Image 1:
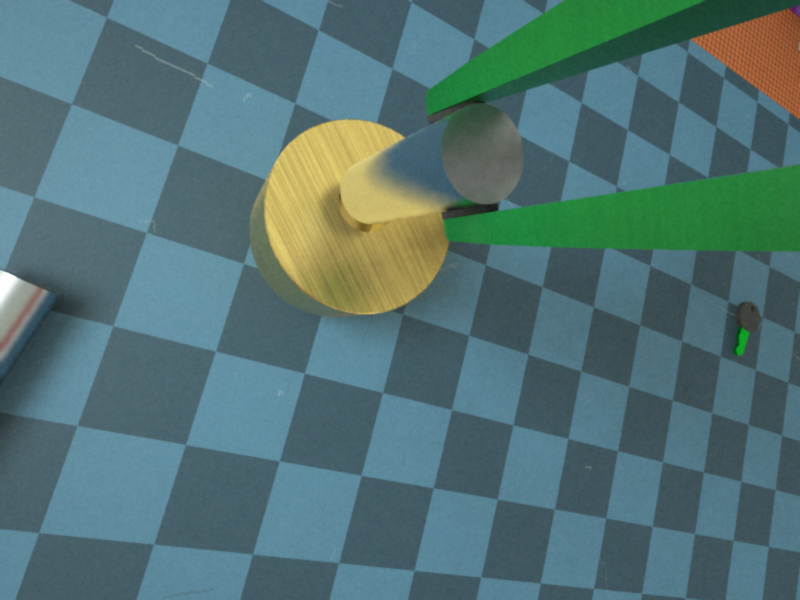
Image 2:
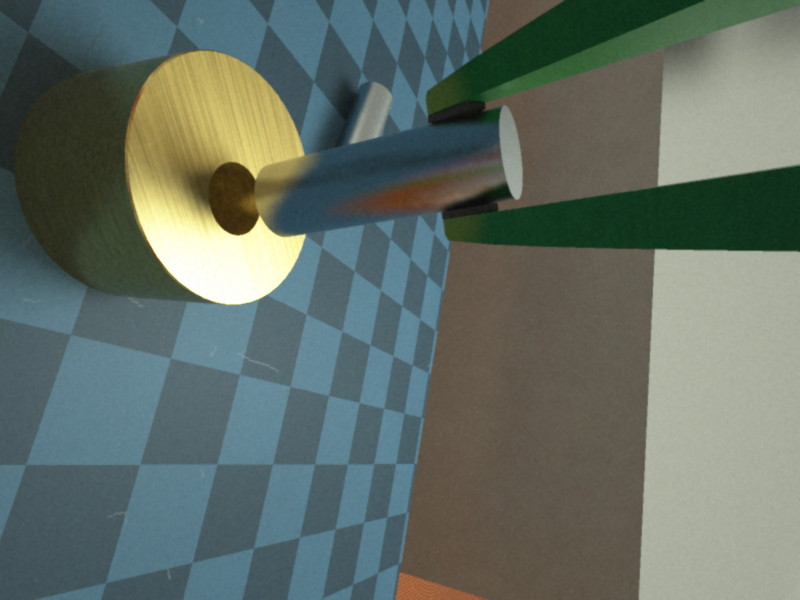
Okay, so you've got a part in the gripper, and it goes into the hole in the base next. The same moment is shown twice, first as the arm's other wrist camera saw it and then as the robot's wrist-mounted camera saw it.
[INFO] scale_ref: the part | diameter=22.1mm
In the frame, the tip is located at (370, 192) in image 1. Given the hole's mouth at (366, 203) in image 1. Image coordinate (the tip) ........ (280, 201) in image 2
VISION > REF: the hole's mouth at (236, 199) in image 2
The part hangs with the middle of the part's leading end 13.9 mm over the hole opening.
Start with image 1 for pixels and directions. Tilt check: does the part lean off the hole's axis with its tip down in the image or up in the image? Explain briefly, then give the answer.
Tip at (370, 192)
50 mm back along its center line: (439, 169)
If it were straight, that would be at (435, 144)
The difference has a component of 24.1 px down in the image
At about 3.75 px/mm, that's 24.1 / 3.75 = 6.4 mm
Its back end leans asin(6.4 / 50) = 7° that way, so its tip points up in the image
=> up
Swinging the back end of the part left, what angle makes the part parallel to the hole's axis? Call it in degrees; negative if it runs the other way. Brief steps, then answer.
Tip at (370, 192)
50 mm back along its center line: (439, 169)
If it were straight, that would be at (435, 144)
The difference has a component of 5.0 px right
At about 3.44 px/mm, that's 5.0 / 3.44 = 1.5 mm
Its back end leans asin(1.5 / 50) = 2° that way, so its tip points left
=> +2
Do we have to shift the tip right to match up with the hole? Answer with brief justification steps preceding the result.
Tip at (370, 192), hole at (366, 203)
Gap along the axis ≈ 13.9 mm
Pushed straight in, it lands at (357, 201)
Its miss has a component of 9.0 px left
Scale that way ≈ 2.51 px/mm
Offset = 9.0 / 2.51 = 3.6 mm
=> yes
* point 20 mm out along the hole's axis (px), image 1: (386, 189)
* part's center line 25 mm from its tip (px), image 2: (350, 186)
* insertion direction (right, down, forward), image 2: [-0.91, -0.05, 0.41]
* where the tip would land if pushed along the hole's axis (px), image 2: (244, 202)
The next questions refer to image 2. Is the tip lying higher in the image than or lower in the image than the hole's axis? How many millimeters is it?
1.0 mm lower
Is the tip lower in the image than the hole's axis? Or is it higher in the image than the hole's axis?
lower
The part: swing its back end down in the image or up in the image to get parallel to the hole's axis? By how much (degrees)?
8 degrees down
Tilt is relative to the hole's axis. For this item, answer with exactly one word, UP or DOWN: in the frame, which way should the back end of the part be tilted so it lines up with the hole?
DOWN
